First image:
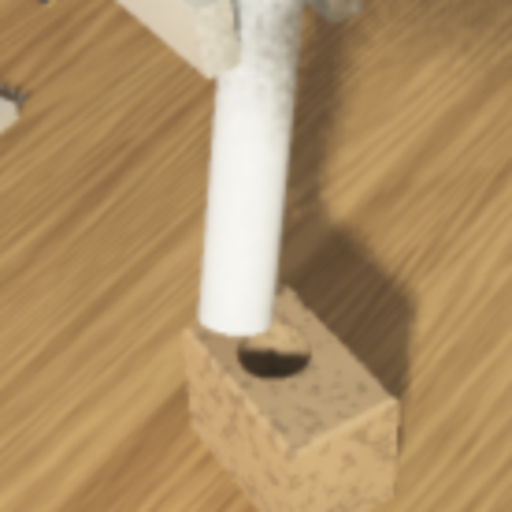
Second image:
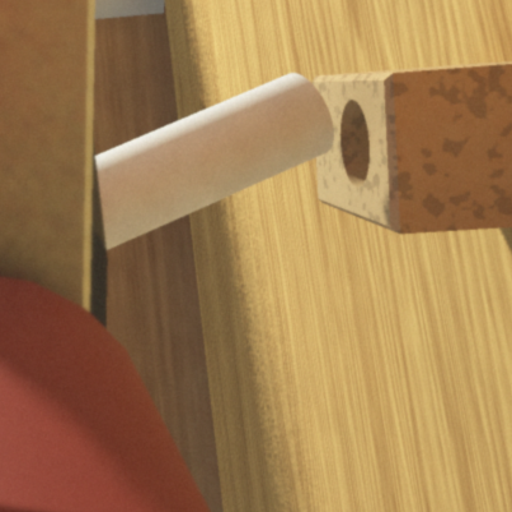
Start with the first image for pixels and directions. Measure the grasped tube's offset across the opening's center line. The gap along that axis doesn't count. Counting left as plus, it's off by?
9 mm
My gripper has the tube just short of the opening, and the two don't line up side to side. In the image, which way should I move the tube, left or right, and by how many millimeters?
Right, 9 mm
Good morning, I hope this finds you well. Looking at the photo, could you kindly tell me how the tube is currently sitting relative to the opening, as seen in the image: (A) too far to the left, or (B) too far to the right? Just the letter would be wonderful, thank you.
A
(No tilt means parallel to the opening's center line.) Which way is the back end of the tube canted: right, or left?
It's canted right.
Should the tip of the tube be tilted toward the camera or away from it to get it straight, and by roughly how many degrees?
Away from the camera, 21°
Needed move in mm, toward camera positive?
1 mm
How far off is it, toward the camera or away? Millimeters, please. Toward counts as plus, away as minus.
-1 mm
